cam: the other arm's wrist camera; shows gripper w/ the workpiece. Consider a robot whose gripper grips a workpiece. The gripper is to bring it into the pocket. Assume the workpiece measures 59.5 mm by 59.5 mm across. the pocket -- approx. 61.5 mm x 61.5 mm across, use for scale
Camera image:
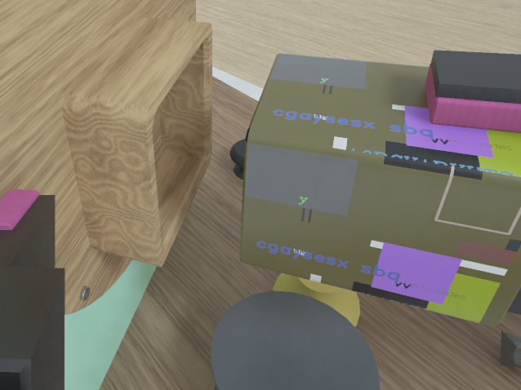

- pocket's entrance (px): (186, 141)
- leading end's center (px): (259, 154)
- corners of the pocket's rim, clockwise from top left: (208, 38), (208, 156), (164, 250), (153, 119)
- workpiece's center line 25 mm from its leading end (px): (329, 166)
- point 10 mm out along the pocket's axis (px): (211, 145)
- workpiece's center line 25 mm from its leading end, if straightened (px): (329, 167)
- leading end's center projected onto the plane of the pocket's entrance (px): (186, 142)
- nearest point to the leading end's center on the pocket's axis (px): (259, 154)
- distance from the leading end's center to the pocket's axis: 0.4 mm
